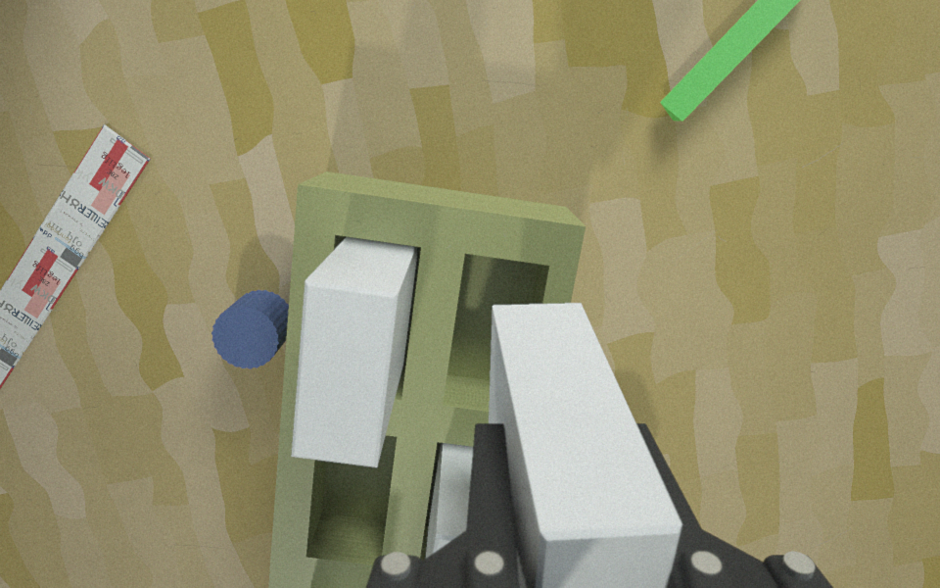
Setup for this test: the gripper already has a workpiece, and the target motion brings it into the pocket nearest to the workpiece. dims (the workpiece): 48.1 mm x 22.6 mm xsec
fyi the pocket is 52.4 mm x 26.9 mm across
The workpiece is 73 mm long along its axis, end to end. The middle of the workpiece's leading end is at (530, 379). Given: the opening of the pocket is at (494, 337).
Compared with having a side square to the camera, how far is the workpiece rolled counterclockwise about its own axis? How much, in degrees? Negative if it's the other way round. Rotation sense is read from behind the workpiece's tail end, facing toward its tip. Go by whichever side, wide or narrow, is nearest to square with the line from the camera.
-15
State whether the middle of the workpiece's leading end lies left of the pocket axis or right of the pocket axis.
Right
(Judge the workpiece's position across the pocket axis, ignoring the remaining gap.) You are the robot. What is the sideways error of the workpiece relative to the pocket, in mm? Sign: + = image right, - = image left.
+8.5 mm
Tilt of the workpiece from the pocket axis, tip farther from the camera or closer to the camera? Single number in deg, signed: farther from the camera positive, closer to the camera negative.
-13
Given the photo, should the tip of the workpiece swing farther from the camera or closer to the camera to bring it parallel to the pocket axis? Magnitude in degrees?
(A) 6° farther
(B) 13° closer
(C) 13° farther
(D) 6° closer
C
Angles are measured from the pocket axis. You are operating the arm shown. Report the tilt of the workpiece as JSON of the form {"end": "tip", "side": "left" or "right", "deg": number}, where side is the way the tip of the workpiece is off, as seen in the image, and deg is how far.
{"end": "tip", "side": "left", "deg": 2}
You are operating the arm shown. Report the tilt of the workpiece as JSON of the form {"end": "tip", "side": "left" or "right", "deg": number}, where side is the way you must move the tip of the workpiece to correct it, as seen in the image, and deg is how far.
{"end": "tip", "side": "right", "deg": 2}
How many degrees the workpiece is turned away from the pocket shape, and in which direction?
8° counterclockwise
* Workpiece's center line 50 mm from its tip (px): (569, 525)
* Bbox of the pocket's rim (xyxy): [442, 253, 549, 416]
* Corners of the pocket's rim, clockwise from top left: (464, 253), (549, 265), (521, 416), (442, 405)
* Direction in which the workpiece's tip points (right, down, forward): [-0.08, -0.48, 0.87]
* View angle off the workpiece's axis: 38°
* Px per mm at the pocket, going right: 3.1
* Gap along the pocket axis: 34.7 mm
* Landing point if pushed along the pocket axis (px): (520, 336)
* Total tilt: 13°
